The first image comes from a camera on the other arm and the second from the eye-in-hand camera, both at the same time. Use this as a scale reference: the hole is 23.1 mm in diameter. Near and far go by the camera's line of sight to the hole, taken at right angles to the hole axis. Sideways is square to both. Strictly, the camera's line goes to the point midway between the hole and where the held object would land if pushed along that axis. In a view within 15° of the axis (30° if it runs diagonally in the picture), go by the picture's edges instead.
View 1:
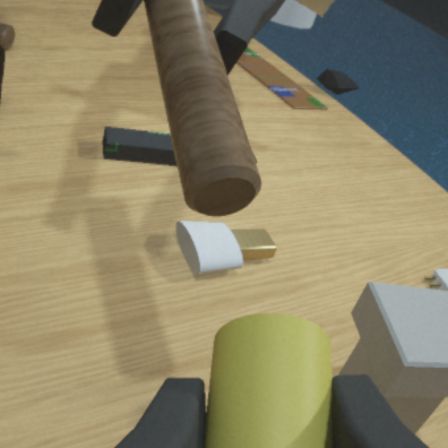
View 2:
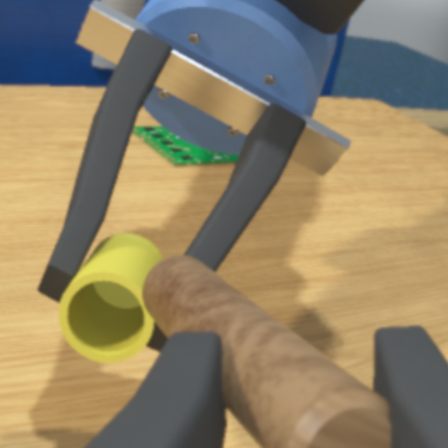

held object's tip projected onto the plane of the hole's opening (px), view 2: [181, 263]

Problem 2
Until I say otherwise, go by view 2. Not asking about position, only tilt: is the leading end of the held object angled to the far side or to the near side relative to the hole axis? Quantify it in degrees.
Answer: 8° to the far side

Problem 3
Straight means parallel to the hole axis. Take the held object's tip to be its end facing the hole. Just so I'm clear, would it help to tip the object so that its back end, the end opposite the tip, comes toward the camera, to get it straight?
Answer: No
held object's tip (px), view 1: [225, 197]
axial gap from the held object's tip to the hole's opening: 2.4 cm
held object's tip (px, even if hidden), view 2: [176, 289]
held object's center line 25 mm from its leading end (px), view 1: [205, 123]
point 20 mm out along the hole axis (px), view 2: [94, 343]

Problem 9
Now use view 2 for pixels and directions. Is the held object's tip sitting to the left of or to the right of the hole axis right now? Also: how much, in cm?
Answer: 1.5 cm right

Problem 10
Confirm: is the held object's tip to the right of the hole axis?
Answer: yes
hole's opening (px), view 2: [105, 318]

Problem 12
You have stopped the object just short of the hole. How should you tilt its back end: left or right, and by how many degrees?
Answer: Left, 18°

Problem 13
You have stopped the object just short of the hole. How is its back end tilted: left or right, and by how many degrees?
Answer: Right, 18°
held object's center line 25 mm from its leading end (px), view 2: [206, 318]
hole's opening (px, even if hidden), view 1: [272, 346]
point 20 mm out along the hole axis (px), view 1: [274, 281]

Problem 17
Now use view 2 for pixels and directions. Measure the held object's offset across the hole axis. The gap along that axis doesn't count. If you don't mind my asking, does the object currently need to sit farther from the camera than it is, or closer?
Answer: farther

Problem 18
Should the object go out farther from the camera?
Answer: Yes
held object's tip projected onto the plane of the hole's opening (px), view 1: [215, 279]

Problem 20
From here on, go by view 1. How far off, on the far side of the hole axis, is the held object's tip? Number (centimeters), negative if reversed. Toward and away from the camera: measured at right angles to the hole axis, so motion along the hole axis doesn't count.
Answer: -2.5
